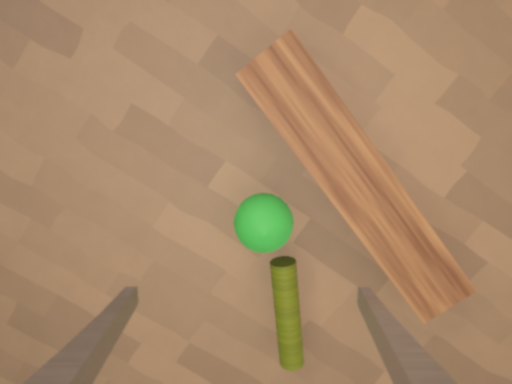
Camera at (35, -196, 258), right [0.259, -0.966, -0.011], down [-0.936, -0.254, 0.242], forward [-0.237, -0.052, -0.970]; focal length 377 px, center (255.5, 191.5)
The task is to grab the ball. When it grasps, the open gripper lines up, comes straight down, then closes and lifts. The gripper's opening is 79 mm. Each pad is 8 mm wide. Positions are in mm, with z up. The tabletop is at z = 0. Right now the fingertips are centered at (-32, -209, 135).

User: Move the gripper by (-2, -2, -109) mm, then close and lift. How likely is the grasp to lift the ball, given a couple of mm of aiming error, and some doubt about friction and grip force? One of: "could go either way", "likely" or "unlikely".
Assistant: could go either way
